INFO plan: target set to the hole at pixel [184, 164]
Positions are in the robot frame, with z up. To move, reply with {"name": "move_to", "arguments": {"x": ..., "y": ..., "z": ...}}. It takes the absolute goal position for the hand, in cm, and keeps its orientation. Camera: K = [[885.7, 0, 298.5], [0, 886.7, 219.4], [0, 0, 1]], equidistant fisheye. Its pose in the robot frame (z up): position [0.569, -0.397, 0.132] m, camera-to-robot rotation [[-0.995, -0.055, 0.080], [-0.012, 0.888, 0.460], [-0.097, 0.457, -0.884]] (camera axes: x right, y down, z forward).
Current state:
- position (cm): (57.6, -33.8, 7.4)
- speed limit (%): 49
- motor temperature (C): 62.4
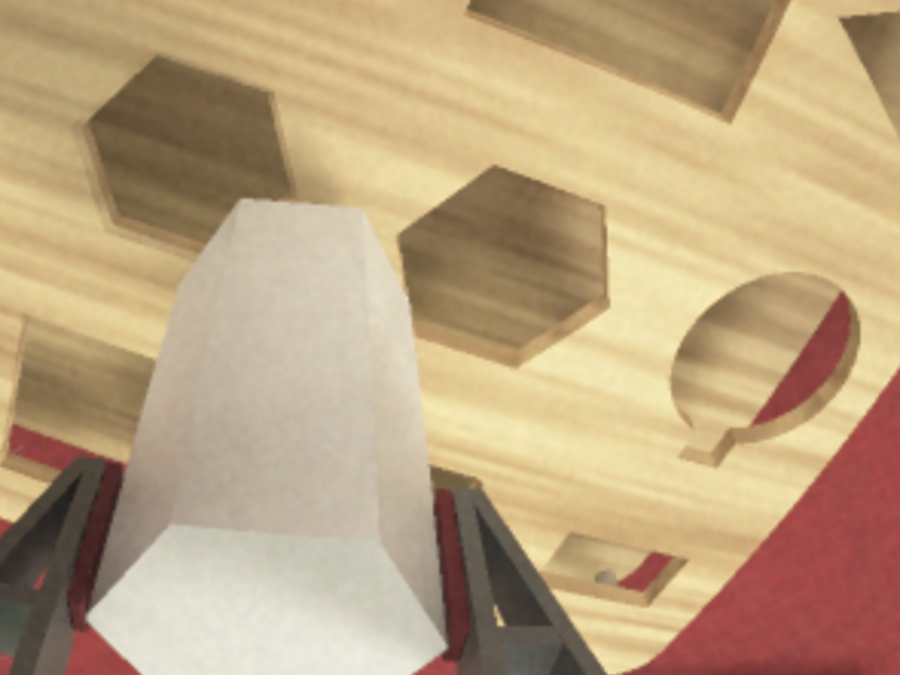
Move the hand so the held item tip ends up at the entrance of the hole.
{"name": "move_to", "arguments": {"x": 59.2, "y": -35.1, "z": 6.4}}
